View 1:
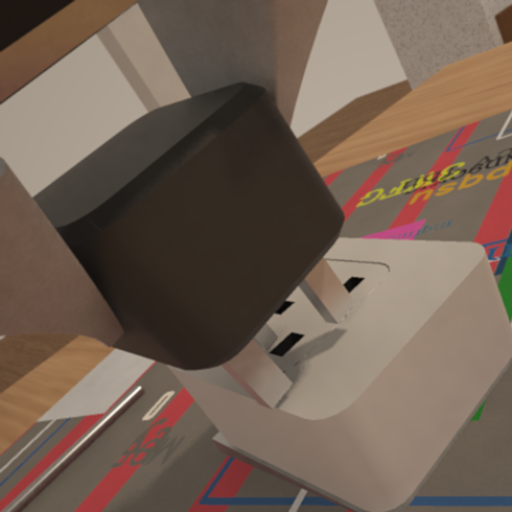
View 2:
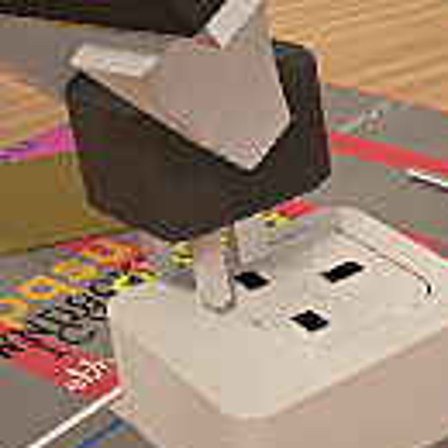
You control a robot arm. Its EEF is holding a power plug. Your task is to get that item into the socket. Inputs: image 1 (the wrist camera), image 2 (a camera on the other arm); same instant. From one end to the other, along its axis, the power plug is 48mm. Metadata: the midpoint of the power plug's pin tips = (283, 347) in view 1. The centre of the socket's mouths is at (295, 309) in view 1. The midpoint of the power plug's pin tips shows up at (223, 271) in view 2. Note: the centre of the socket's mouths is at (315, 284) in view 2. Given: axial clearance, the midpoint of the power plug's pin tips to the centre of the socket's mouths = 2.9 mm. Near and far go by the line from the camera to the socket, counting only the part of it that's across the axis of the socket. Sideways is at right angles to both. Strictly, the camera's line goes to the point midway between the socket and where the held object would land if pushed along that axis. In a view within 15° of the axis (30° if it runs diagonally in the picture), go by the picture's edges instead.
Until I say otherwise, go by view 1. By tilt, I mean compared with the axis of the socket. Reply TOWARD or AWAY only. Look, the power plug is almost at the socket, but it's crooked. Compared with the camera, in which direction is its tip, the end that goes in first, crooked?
AWAY
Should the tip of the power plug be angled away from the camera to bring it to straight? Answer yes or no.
no
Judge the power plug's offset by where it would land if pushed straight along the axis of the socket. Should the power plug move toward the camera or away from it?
away
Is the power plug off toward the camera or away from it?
toward
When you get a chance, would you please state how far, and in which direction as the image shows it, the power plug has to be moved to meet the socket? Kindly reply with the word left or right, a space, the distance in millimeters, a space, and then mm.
right 6.6 mm
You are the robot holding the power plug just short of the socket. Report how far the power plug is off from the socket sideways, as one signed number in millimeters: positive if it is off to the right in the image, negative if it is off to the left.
-6.6 mm
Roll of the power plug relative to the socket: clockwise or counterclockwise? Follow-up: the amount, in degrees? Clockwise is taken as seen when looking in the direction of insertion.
Counterclockwise, 1 degree
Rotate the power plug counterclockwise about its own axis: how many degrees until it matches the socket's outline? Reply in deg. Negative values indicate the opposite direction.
-1
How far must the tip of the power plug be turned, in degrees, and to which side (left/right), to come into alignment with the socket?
7 degrees, left
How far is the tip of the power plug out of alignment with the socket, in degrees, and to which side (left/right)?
7 degrees, right
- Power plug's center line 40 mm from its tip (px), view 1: (152, 195)
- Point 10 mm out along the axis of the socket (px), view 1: (275, 276)
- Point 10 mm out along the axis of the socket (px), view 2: (312, 244)
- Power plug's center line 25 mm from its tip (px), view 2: (204, 165)
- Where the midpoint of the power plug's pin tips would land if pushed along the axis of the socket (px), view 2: (225, 282)
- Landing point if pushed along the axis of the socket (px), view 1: (289, 357)
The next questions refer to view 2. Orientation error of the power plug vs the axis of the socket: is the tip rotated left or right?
Right
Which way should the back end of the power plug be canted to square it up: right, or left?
It should be canted right.
